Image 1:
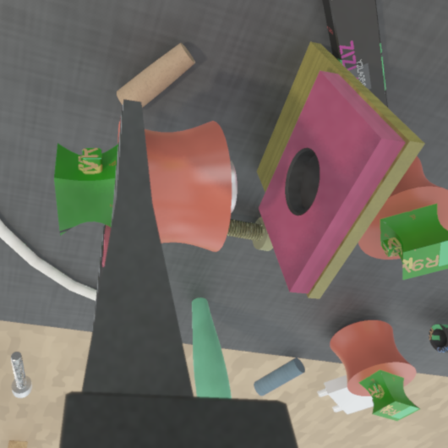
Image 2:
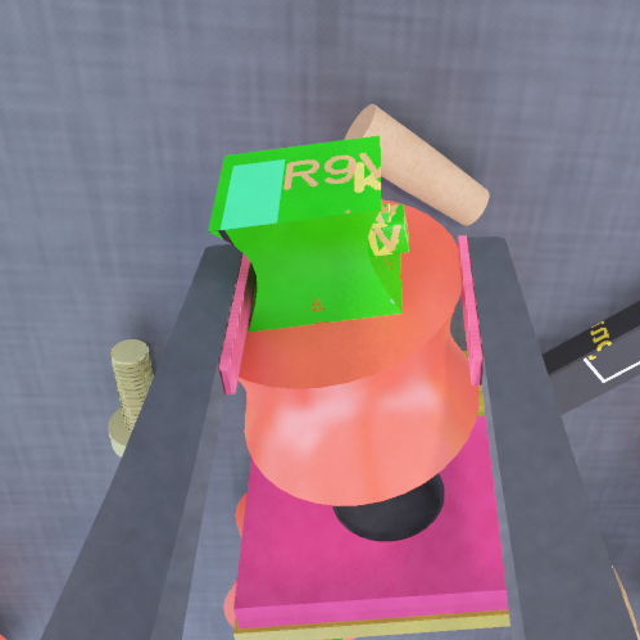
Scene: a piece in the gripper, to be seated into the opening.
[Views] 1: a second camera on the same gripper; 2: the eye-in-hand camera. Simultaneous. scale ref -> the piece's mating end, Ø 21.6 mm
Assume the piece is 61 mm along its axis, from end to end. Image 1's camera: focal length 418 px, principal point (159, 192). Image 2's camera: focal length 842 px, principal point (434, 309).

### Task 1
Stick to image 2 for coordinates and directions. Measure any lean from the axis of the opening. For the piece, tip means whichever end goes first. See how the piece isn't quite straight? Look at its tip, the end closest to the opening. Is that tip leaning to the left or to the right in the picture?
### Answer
Right
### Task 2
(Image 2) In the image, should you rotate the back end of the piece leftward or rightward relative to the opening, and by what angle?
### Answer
Rightward, 7°
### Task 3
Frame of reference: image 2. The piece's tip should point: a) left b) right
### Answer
a
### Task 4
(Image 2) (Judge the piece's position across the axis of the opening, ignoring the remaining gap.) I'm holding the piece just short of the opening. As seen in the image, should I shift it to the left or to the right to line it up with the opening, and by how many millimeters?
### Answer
To the right, 4 mm
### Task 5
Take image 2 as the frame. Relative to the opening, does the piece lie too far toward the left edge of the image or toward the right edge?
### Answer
It lies too far toward the left edge.
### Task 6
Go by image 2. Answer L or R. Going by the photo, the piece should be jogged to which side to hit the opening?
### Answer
R
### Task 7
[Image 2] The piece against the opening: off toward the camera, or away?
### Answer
toward the camera
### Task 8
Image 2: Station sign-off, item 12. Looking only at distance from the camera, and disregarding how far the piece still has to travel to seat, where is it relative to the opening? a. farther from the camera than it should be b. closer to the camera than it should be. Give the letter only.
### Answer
b
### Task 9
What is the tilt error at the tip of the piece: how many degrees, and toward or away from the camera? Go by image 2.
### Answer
4° away from the camera
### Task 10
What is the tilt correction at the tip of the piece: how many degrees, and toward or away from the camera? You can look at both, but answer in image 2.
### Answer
4° toward the camera
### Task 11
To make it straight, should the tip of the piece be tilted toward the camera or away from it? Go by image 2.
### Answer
The tip should be tilted 4° toward the camera.
